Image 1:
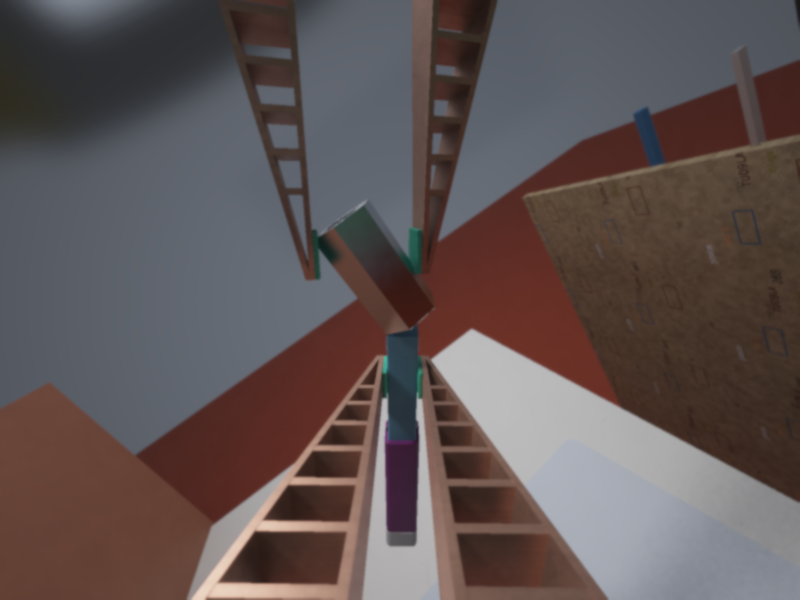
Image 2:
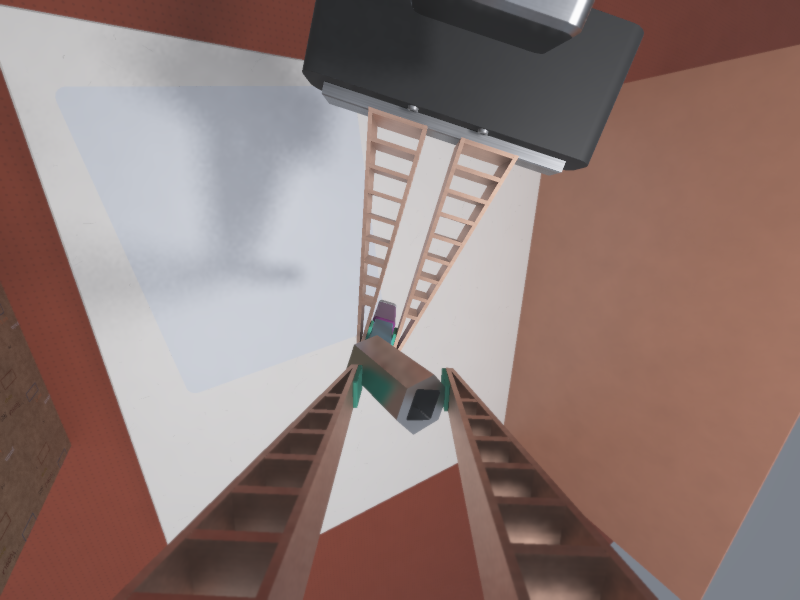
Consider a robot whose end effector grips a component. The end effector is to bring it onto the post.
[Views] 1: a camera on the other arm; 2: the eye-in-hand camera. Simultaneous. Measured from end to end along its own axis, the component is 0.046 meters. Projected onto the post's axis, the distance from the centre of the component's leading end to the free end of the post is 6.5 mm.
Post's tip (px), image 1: [402, 329]
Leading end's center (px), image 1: [410, 314]
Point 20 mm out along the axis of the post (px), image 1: [402, 283]
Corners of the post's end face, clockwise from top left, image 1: [387, 322], [417, 322], [418, 337], [386, 336]
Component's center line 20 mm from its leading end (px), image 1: [382, 275]
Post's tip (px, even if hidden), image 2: [376, 354]
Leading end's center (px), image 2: [369, 358]
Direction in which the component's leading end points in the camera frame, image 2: [-0.55, -0.25, 0.80]
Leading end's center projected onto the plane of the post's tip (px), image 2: [370, 354]
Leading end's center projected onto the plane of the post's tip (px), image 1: [410, 328]

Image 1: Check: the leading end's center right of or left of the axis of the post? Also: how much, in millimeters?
Right, 3.1 mm

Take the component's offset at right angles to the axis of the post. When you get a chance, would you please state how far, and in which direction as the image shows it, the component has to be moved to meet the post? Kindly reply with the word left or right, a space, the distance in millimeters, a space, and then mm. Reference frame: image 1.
left 3.1 mm

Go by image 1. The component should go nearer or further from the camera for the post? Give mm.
Nearer, 0.9 mm.

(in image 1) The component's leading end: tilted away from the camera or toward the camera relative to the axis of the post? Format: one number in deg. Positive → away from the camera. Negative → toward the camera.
3

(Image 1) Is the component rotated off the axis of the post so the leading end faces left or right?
Right

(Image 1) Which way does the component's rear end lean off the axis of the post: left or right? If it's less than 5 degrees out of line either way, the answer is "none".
Left

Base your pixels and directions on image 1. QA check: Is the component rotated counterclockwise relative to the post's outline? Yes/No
No

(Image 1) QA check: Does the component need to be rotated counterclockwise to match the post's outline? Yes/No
Yes
